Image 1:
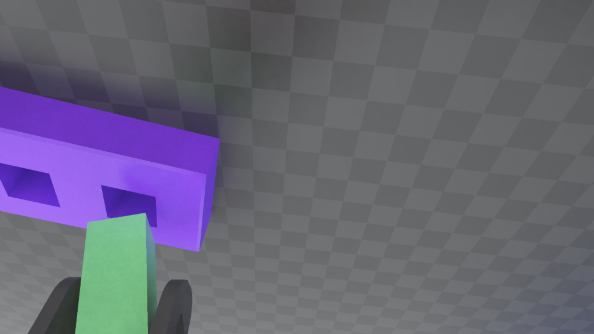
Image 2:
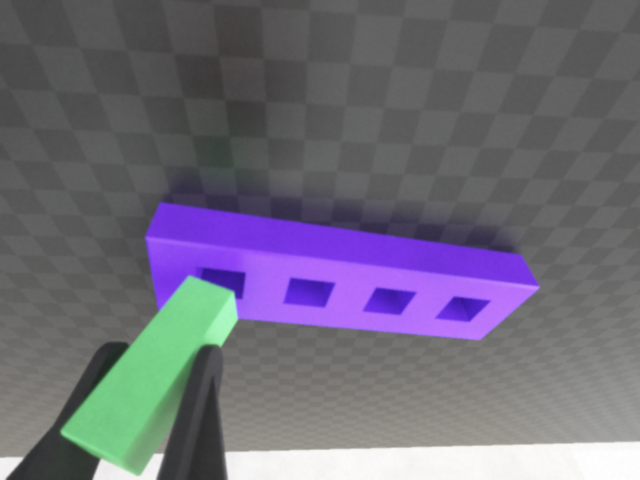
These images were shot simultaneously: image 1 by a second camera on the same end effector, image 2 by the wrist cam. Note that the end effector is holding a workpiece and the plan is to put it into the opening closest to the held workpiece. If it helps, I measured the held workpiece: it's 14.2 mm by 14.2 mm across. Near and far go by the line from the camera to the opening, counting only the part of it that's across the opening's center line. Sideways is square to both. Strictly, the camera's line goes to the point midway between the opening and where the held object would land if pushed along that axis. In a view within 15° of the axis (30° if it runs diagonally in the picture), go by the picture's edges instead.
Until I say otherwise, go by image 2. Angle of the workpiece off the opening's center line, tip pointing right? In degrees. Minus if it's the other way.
21.3
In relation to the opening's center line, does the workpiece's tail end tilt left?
yes
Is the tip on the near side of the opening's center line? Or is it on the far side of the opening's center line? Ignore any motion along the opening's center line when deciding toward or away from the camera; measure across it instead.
near side
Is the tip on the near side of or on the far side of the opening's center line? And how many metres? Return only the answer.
0.0024 m to the near side
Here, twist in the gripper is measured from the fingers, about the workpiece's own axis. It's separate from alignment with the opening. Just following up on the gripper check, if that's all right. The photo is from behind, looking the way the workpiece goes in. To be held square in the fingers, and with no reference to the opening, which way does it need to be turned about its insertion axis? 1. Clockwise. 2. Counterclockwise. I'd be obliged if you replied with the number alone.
2
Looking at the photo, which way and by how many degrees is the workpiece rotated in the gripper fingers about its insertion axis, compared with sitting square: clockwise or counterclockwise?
clockwise, 5.4°
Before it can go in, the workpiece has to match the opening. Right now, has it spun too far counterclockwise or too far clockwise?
counterclockwise
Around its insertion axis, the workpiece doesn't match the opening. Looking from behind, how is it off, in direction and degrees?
Counter-clockwise by 8.2°
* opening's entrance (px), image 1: (130, 207)
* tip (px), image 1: (123, 231)
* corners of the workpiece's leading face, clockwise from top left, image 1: (90, 221), (144, 213), (152, 240), (104, 249)
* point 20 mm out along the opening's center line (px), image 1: (97, 269)
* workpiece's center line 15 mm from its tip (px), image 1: (122, 280)
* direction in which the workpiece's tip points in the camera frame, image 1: [-0.28, -0.69, 0.66]
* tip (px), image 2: (214, 297)
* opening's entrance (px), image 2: (220, 284)
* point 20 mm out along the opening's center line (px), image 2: (208, 343)
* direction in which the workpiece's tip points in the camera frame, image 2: [0.33, -0.65, 0.69]
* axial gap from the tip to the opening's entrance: 0.0067 m
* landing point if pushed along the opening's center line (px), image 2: (218, 279)
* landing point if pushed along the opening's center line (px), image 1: (133, 213)
